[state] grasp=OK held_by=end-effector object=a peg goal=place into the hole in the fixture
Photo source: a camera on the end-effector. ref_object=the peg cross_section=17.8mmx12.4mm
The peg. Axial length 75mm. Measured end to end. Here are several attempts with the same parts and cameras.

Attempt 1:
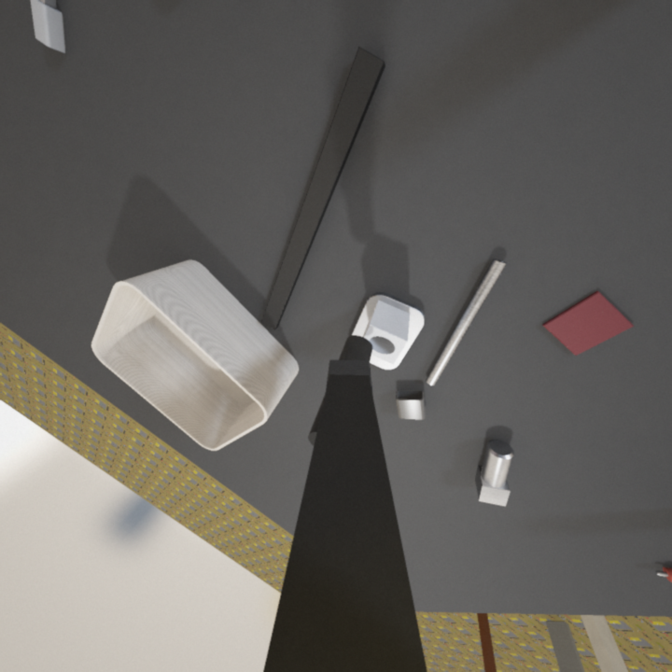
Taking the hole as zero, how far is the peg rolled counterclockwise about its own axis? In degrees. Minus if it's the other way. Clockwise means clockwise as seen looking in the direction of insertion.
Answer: -1

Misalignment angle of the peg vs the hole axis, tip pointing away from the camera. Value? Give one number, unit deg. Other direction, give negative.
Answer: 0

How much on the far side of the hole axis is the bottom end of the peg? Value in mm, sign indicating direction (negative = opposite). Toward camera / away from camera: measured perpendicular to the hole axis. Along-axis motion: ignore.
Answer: -1

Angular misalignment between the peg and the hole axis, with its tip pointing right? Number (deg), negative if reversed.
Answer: -2
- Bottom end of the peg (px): (359, 344)
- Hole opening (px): (381, 345)

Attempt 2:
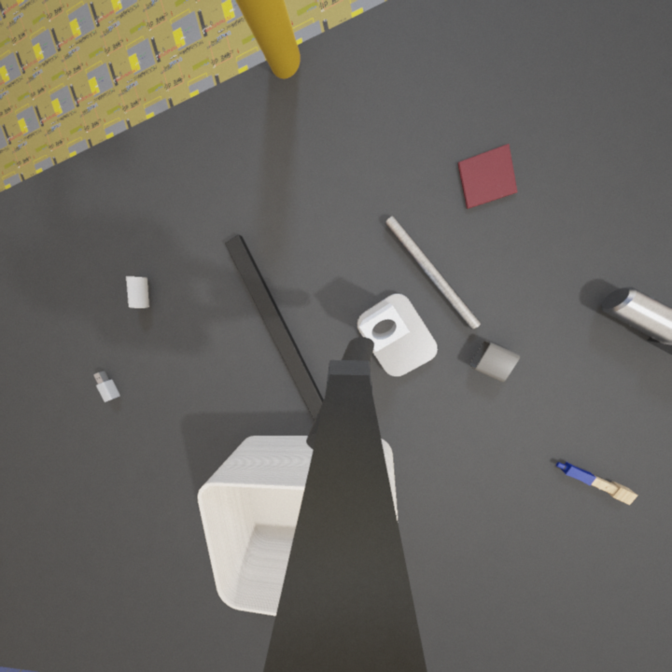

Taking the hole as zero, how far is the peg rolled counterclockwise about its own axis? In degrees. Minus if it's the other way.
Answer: -16

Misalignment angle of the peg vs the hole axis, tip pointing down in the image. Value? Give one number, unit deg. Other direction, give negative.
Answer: -20

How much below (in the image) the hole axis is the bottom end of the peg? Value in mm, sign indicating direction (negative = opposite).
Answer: 9

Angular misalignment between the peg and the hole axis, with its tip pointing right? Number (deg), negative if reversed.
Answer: 6
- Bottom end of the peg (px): (361, 345)
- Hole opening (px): (383, 329)

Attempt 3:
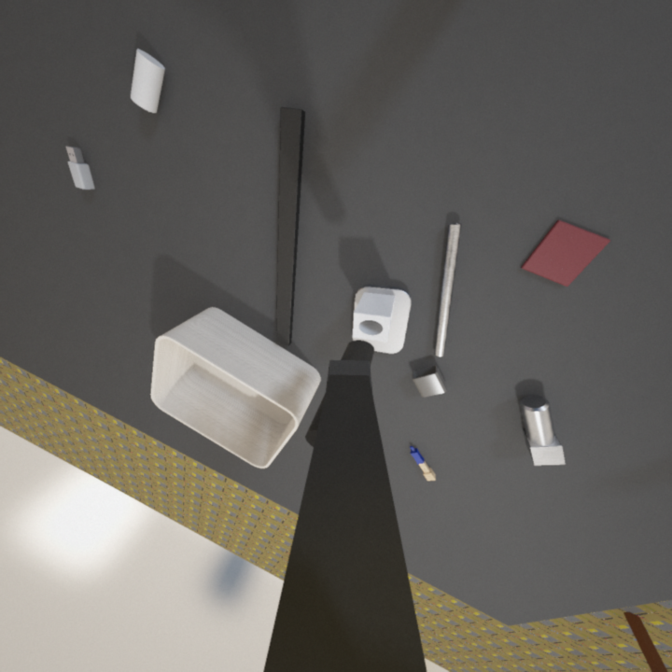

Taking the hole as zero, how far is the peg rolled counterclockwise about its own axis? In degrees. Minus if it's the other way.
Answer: 2

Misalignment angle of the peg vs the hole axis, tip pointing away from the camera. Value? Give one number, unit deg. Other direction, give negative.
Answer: 2

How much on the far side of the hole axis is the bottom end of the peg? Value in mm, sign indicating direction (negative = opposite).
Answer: 1
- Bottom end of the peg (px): (360, 348)
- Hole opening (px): (370, 327)

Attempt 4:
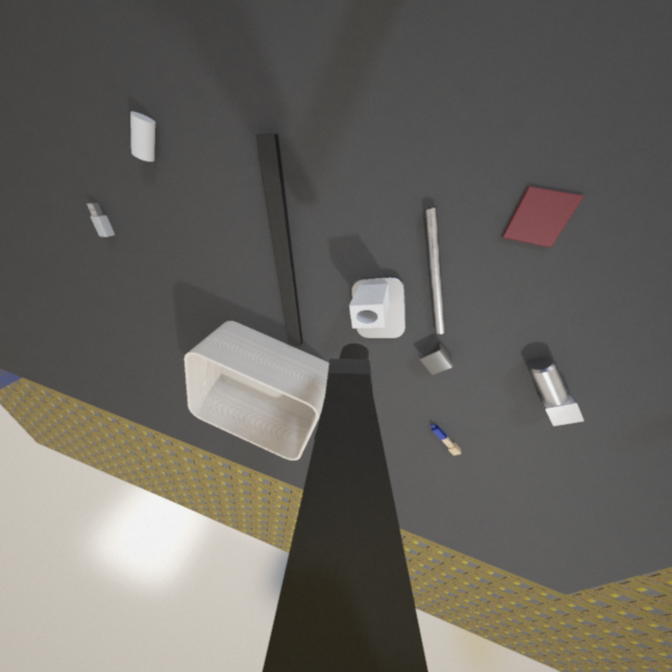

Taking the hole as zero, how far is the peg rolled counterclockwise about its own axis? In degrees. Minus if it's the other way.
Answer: -7

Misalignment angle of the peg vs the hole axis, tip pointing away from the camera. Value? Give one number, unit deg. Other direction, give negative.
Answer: 10

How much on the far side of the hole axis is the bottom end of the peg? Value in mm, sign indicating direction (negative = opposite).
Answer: 0

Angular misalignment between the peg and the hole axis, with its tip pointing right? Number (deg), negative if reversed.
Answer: -3
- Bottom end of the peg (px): (355, 351)
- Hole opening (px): (366, 316)

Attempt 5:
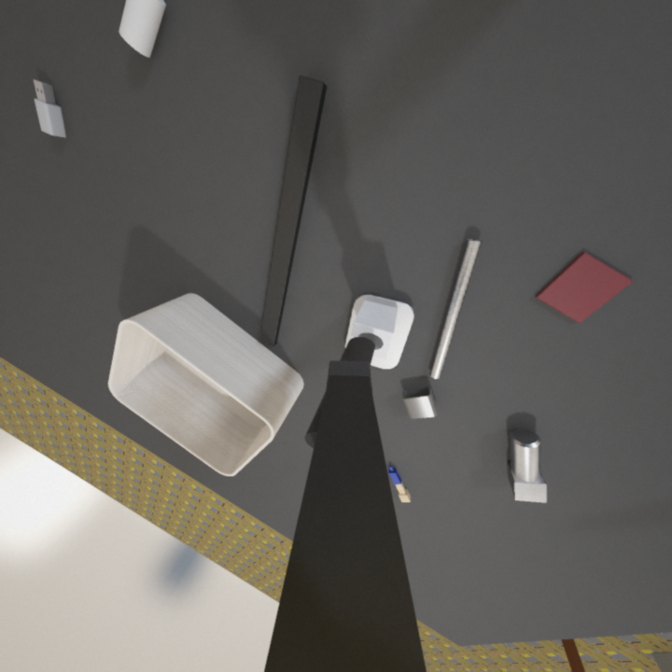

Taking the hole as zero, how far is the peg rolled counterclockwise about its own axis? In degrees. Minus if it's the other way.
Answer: 10

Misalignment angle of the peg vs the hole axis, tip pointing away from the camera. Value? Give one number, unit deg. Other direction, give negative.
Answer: -2

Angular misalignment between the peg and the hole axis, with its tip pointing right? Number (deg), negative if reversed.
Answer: 0
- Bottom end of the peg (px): (361, 345)
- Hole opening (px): (369, 341)

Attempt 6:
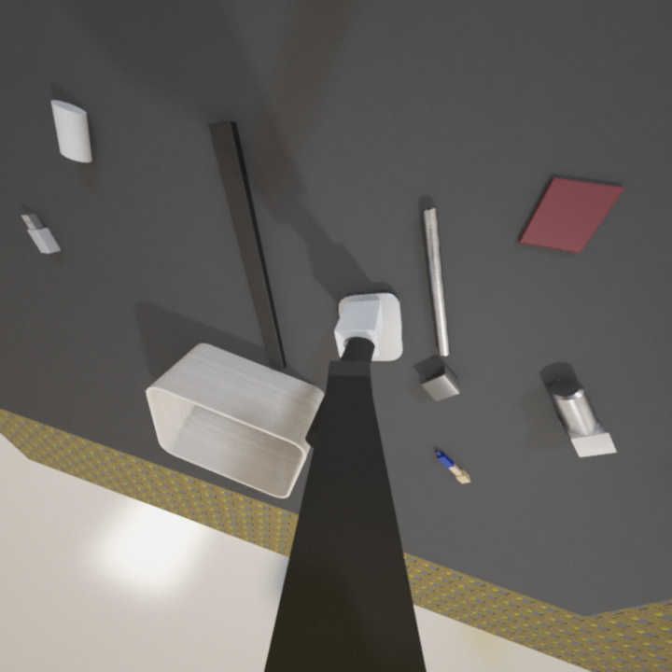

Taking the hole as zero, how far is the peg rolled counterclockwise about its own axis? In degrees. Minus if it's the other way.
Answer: -9

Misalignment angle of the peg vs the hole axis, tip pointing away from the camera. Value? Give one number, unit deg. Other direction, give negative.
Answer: 3

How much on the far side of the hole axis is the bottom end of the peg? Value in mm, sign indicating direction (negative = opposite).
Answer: -2

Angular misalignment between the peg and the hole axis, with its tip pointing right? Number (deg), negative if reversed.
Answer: 3
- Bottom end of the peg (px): (361, 345)
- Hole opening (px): (356, 344)

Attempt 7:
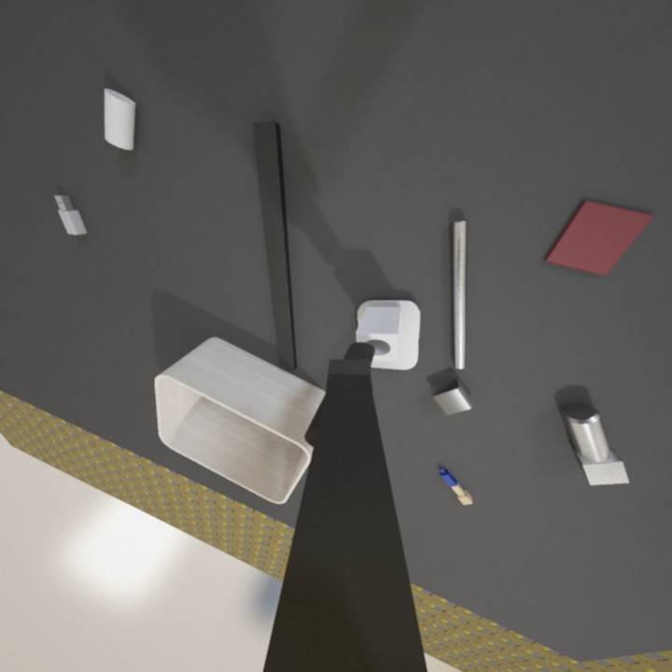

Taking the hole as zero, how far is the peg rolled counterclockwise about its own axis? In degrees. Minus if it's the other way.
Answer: 3

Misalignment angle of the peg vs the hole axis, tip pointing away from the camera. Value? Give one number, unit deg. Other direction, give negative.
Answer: 4

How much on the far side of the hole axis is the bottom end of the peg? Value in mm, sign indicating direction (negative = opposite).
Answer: 2

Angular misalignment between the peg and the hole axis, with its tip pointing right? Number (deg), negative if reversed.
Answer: 1
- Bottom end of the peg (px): (361, 350)
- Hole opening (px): (376, 347)

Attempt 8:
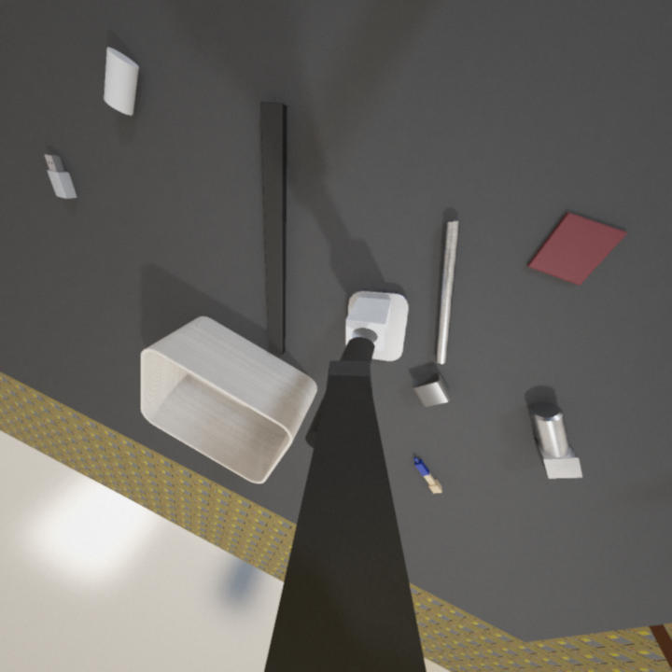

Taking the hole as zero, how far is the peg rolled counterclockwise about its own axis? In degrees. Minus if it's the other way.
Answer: 0

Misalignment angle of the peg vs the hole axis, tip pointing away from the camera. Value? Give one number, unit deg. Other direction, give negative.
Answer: 0

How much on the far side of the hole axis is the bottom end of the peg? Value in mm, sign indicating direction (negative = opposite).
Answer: 0

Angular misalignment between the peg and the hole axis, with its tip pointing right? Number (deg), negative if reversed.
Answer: 0
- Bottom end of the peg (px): (361, 345)
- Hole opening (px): (364, 335)
